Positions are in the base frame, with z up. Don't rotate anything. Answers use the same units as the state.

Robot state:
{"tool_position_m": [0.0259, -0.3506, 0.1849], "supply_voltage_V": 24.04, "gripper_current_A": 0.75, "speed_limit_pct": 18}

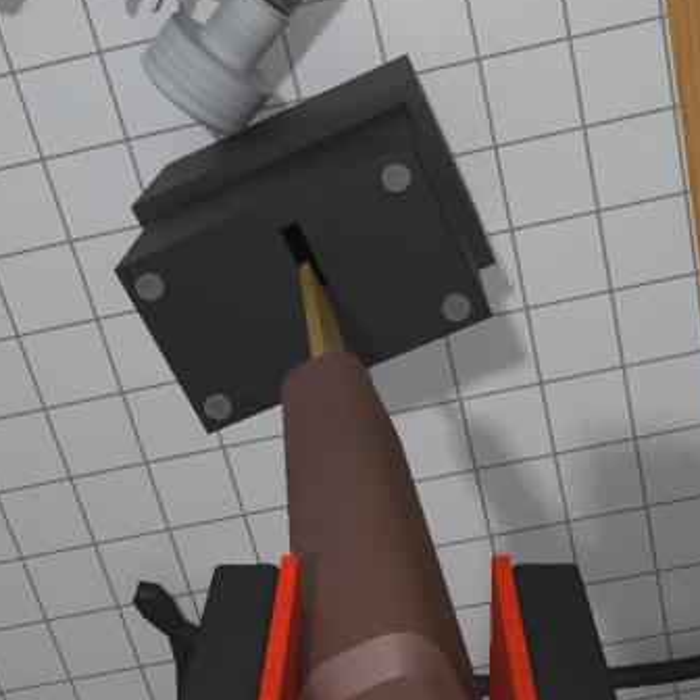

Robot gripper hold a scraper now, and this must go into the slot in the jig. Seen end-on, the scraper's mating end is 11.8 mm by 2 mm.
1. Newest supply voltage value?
24.04 V
